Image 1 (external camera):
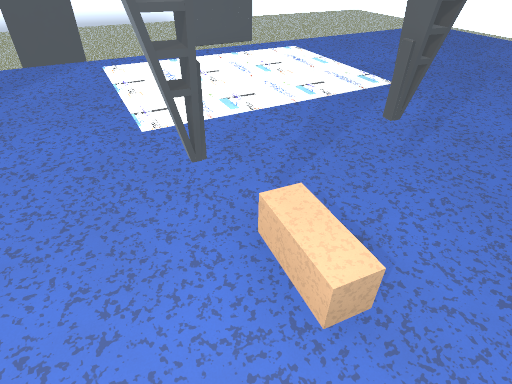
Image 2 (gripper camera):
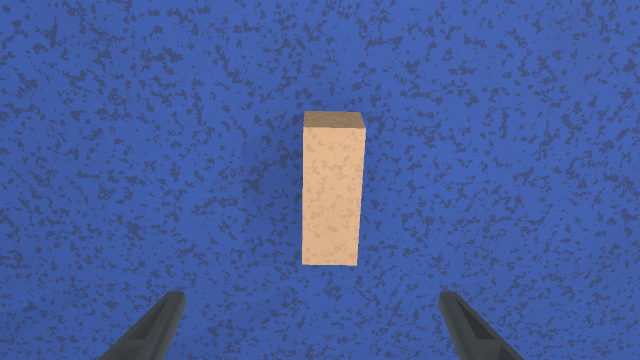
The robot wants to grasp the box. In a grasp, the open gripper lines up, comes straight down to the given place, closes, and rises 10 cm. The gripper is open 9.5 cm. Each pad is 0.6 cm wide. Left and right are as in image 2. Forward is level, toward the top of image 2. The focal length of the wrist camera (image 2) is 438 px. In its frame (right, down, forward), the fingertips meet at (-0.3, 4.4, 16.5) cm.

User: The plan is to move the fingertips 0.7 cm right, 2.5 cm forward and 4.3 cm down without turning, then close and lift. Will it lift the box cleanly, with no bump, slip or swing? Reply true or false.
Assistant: true
